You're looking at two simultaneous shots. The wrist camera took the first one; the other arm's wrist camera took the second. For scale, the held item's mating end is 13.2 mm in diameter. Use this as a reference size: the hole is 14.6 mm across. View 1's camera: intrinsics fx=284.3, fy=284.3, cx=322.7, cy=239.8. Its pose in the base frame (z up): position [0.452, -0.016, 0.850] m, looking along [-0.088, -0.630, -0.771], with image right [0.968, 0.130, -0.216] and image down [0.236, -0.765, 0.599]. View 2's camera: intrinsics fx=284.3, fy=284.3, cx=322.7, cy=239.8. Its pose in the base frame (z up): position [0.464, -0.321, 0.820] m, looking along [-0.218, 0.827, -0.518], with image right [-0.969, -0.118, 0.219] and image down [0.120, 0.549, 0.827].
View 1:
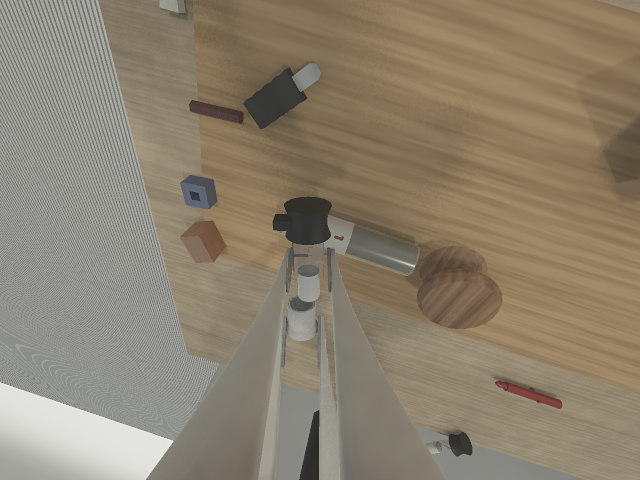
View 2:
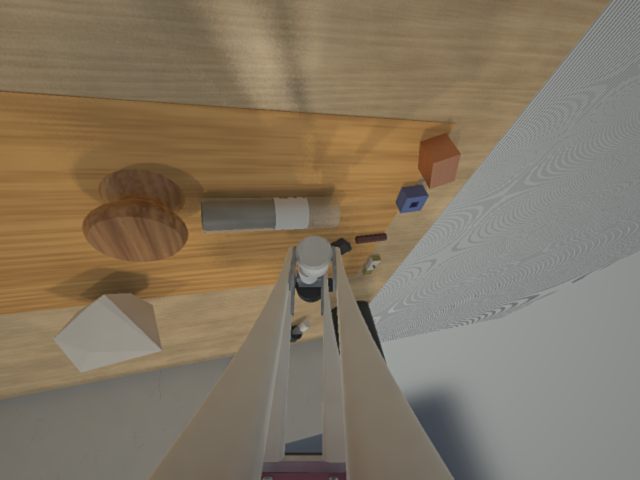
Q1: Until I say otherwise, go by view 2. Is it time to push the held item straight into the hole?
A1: Not yet. Move the held item 5 mm to the right. Then guide it straight in.
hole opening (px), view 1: (301, 302)
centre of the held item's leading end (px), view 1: (308, 295)
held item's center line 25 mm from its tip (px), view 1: (308, 261)
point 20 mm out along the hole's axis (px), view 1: (300, 276)
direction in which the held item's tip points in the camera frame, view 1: [-0.02, 0.88, 0.47]
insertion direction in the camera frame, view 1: [-0.02, 0.88, 0.47]
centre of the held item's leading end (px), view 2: (308, 267)
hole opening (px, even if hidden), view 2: (314, 264)
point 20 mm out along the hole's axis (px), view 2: (315, 272)
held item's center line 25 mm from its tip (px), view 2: (309, 277)
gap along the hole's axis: 6 mm
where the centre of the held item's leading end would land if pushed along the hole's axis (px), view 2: (307, 264)
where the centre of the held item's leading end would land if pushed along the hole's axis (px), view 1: (308, 303)
